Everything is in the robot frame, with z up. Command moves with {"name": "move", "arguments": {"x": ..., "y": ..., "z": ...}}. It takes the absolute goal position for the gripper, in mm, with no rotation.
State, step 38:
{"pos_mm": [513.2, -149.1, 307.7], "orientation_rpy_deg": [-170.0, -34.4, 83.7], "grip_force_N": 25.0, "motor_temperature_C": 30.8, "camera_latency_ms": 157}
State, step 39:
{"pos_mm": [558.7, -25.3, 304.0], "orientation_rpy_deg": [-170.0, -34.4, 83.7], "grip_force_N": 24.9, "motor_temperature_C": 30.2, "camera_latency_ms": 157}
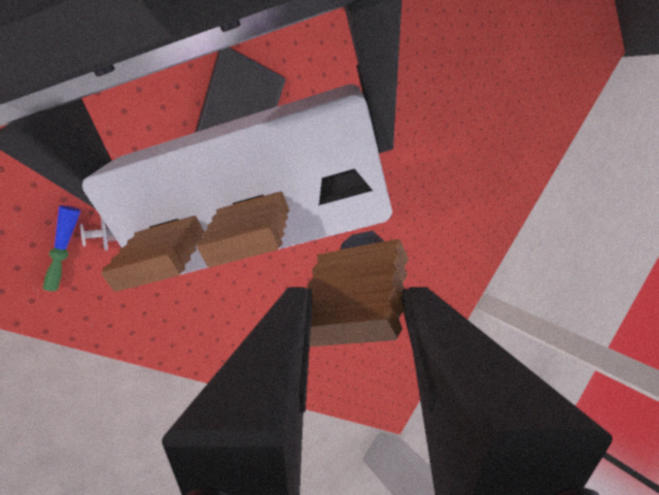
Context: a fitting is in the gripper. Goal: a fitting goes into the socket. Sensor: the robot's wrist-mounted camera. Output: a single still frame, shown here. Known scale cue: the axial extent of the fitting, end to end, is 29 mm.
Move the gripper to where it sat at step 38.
{"name": "move", "arguments": {"x": 513.2, "y": -149.1, "z": 307.7}}
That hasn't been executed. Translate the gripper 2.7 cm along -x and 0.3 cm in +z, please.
{"name": "move", "arguments": {"x": 531.7, "y": -25.3, "z": 307.0}}
